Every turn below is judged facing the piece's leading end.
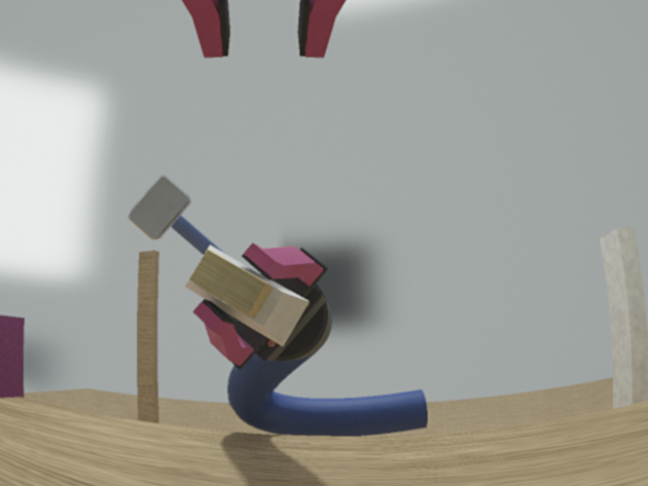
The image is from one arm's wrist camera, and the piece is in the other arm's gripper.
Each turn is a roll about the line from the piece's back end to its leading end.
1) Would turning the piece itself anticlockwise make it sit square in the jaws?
no
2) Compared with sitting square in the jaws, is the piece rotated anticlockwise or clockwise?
anticlockwise
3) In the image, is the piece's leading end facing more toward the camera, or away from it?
toward
